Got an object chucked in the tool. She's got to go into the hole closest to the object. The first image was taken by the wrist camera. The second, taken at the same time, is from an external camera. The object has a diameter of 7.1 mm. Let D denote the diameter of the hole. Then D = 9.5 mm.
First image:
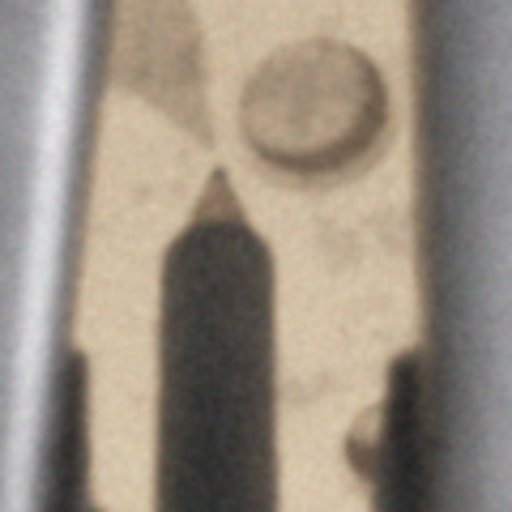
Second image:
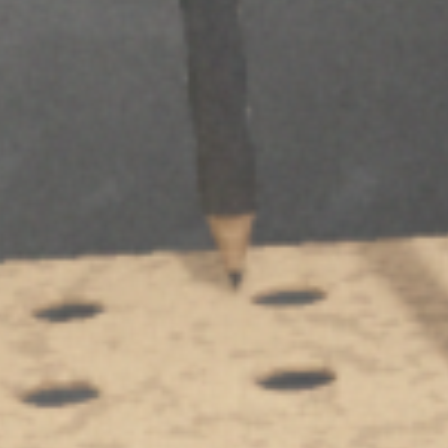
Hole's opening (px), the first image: [313, 115]
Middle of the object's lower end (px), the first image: [218, 168]
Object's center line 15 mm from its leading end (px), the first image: [217, 315]
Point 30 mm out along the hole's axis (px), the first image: [321, 425]
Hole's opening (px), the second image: [288, 291]
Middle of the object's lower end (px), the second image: [236, 288]
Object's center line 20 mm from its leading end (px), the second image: [222, 133]
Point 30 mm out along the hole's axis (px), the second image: [268, 57]
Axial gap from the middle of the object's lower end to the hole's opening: 1.2 mm
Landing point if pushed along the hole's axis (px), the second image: [237, 297]
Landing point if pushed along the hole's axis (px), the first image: [218, 157]
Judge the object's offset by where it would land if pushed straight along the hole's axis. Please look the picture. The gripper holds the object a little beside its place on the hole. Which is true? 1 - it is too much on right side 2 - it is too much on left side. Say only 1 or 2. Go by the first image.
2
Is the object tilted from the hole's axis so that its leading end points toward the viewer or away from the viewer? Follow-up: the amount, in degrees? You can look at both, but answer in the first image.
0.3° toward
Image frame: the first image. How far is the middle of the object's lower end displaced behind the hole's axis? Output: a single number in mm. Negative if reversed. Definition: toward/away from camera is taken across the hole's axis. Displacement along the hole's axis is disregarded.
2.7
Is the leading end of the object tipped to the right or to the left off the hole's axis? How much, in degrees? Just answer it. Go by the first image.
0.3° left
